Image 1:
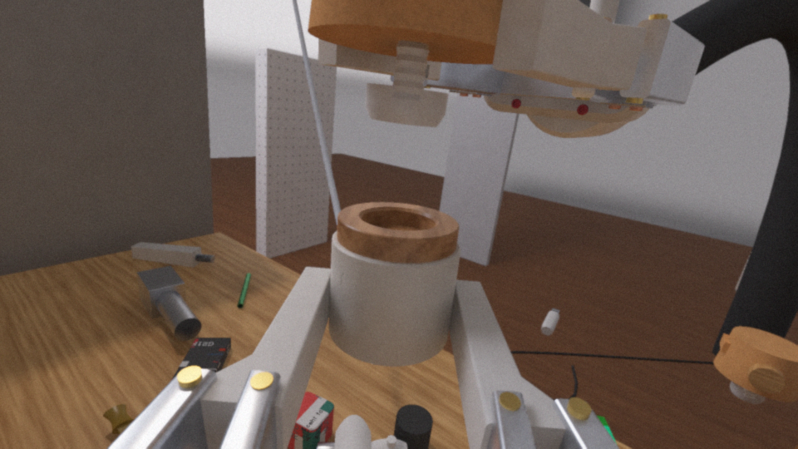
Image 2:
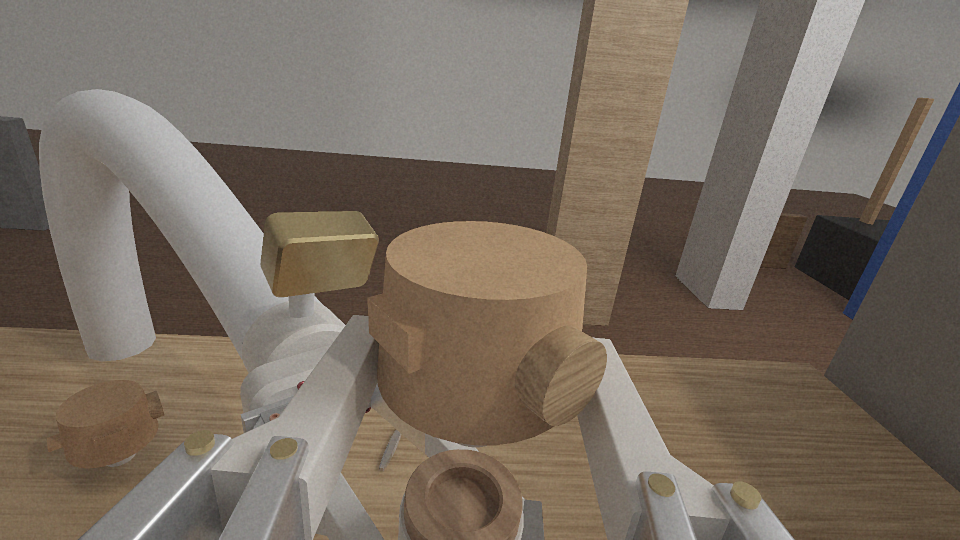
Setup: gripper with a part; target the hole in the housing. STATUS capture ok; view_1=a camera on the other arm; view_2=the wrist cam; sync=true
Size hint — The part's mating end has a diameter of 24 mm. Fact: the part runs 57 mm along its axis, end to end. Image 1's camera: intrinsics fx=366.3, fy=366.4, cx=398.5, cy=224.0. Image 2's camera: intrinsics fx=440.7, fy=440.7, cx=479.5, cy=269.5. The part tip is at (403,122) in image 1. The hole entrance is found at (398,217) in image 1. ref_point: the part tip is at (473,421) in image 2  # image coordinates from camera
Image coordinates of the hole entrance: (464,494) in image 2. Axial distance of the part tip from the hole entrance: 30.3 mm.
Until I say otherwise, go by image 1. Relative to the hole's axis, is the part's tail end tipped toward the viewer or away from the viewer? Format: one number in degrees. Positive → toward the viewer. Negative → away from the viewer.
+1
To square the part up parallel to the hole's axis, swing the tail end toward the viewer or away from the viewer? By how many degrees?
1° away
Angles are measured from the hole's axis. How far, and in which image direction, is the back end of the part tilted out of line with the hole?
2° to the right
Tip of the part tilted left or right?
Left
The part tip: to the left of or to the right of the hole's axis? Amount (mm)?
1.3 mm left
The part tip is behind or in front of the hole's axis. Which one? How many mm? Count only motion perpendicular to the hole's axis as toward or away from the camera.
1.4 mm in front
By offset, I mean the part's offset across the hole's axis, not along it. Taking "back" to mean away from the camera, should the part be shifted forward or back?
back
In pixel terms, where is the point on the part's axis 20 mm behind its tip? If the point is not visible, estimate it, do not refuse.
(412,49)
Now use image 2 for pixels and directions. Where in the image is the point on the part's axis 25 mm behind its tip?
(478,355)
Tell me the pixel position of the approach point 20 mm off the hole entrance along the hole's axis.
(469,450)
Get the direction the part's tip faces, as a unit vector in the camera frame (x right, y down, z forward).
[-0.07, 0.91, 0.41]
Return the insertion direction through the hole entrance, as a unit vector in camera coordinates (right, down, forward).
[-0.11, 0.91, 0.41]
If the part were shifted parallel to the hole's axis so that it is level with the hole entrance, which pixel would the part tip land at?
(464,489)
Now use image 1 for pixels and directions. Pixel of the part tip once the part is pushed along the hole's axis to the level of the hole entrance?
(394,218)
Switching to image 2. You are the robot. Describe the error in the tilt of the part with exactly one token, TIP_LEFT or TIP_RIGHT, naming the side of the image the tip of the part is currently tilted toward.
TIP_RIGHT
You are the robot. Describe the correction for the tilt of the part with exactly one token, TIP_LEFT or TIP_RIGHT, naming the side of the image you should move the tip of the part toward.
TIP_LEFT
